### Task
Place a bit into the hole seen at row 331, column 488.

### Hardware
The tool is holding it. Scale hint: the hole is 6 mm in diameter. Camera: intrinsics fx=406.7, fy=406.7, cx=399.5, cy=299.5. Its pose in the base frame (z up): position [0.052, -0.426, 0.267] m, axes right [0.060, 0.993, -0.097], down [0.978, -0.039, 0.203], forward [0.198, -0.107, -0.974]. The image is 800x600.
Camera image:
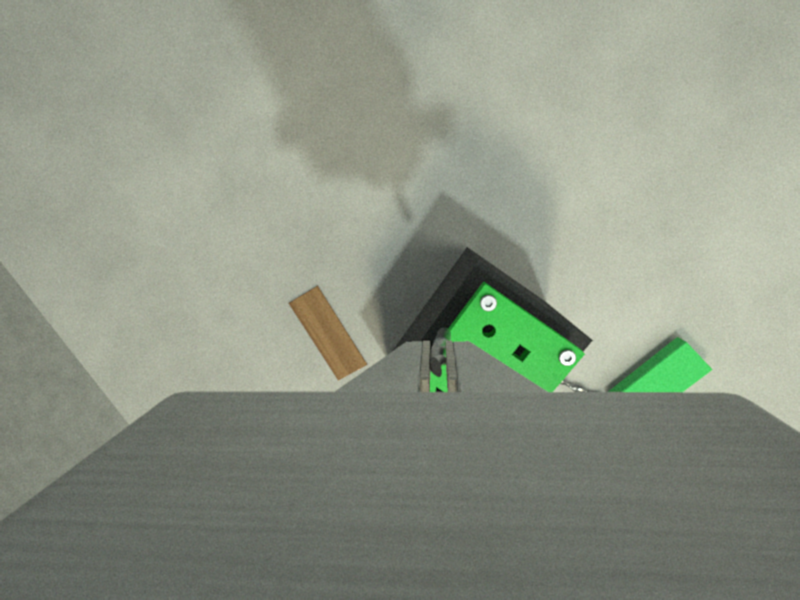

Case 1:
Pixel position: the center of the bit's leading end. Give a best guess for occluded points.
[444, 334]
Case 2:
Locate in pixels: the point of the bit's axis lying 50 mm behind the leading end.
[438, 359]
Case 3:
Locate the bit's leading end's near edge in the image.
[443, 328]
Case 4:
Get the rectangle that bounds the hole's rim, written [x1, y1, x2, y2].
[481, 324, 496, 337]
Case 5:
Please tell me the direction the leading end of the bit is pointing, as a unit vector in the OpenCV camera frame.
[0.14, -0.06, 0.99]
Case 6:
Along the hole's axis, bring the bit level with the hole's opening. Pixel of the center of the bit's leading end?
[444, 327]
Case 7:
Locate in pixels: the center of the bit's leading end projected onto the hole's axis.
[492, 338]
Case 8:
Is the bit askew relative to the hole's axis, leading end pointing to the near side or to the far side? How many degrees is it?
Far side, 9°
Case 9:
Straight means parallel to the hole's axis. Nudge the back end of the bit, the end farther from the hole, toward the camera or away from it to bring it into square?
Away from it
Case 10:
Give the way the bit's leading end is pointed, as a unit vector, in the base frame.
[0.15, 0.04, -0.99]
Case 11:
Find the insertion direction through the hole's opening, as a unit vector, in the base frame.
[0.00, 0.00, -1.00]
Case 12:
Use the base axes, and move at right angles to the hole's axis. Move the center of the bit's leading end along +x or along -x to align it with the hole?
+x
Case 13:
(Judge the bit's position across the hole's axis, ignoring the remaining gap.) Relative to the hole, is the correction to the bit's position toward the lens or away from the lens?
Away from the lens
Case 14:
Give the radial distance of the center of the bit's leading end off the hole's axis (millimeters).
19.0 mm
